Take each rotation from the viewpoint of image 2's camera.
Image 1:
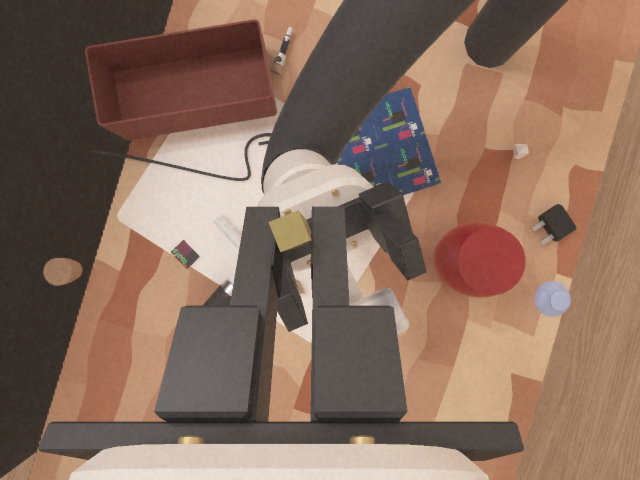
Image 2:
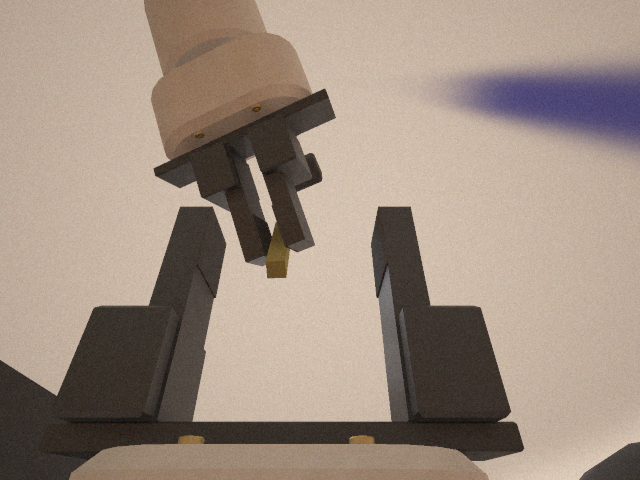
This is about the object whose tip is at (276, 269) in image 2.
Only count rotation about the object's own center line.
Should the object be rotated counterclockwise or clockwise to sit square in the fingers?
counterclockwise
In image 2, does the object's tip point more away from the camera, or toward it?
toward
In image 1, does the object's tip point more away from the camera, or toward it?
away
